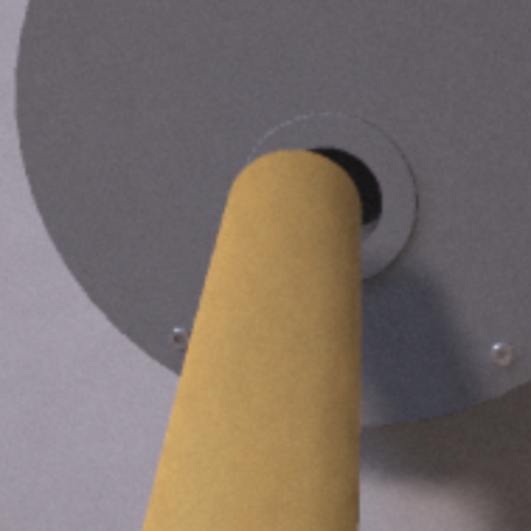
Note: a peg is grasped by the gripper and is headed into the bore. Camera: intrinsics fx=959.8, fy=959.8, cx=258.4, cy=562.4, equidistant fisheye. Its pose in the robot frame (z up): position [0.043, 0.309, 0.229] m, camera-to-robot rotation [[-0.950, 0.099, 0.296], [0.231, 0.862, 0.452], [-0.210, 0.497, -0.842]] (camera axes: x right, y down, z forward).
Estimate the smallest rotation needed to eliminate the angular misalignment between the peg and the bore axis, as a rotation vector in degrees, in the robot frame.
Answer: [17, 3, 0]

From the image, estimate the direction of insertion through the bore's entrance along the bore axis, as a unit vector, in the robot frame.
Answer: [0.00, 0.00, -1.00]

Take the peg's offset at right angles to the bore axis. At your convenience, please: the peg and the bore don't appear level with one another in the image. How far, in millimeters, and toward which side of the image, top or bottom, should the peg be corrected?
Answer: Toward the bottom, 3.5 mm

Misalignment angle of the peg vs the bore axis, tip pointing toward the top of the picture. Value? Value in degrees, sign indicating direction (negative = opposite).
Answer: 16

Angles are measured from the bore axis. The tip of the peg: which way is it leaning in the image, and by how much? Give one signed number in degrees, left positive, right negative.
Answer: 7°

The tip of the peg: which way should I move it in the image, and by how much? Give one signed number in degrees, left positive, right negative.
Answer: -7°
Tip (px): [294, 210]
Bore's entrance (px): [326, 201]
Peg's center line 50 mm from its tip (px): [267, 411]
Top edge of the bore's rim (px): [327, 147]
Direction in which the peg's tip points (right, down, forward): [0.09, -0.72, 0.68]
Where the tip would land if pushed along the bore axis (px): [325, 183]
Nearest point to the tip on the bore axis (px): [296, 233]
